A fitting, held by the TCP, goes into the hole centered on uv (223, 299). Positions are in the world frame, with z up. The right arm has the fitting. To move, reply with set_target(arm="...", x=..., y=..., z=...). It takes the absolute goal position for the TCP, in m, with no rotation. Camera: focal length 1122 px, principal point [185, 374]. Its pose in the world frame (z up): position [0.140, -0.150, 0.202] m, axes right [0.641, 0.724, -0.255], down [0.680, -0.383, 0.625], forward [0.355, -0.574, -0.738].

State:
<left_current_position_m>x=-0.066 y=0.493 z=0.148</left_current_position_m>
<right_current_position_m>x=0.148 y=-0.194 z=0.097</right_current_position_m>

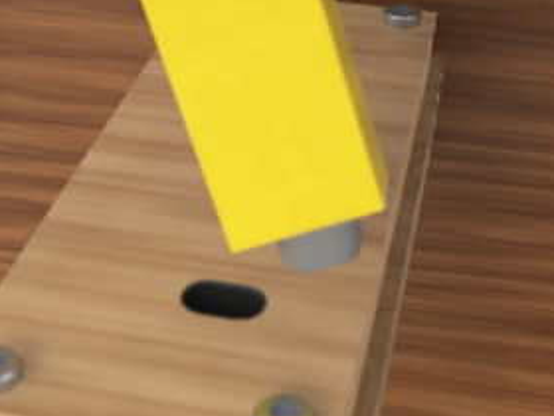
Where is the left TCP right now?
x=-0.066 y=0.493 z=0.148
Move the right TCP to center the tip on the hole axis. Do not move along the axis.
set_target(arm="right", x=0.140, y=-0.203, z=0.094)
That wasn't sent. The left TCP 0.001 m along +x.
set_target(arm="left", x=-0.065, y=0.493, z=0.148)
